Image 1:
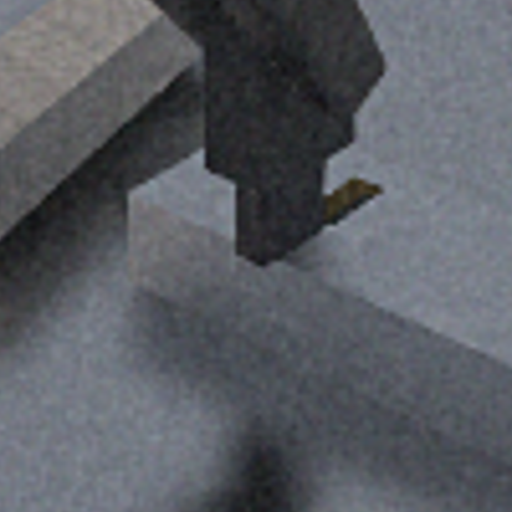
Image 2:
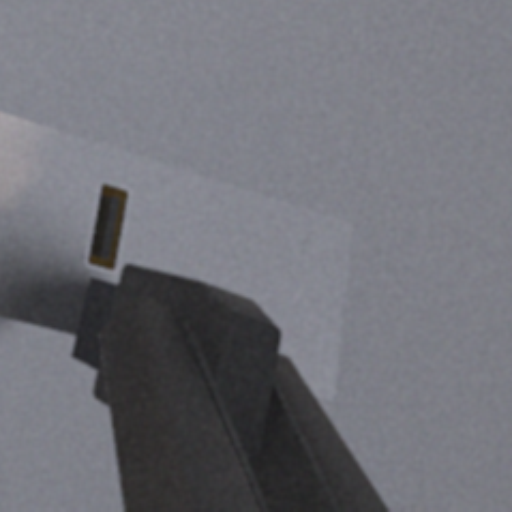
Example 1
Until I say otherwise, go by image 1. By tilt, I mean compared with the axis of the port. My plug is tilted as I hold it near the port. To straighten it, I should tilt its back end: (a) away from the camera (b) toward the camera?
b

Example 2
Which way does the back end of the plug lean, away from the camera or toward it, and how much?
Away from the camera, 1.6 degrees.

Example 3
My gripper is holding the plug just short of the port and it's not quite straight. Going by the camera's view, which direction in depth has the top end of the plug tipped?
Away from the camera

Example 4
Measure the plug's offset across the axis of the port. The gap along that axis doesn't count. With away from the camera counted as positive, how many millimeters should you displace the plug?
11.9 mm

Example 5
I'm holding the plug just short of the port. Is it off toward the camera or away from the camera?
It's off toward the camera.

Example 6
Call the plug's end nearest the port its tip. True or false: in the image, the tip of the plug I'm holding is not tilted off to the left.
True

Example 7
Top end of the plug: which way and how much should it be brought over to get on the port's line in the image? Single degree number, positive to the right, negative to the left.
3.5°

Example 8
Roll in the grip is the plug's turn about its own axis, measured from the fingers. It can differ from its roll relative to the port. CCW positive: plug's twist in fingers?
+2.9°

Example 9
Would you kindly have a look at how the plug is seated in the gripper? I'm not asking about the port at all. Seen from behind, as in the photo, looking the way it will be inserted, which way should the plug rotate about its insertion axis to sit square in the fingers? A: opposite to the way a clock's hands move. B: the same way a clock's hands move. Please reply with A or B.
B

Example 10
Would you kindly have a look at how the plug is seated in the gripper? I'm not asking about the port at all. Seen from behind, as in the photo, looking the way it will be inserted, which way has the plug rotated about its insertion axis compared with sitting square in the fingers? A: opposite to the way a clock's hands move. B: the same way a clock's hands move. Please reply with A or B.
A

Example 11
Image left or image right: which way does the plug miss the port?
Image left

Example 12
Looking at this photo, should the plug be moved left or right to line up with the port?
It should be moved right.

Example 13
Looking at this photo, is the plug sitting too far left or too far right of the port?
It's sitting too far left.

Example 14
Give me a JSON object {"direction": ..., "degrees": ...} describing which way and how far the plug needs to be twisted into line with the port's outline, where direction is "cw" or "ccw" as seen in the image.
{"direction": "ccw", "degrees": 3.8}

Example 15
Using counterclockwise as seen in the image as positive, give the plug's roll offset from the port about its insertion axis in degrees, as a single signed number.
-3.8
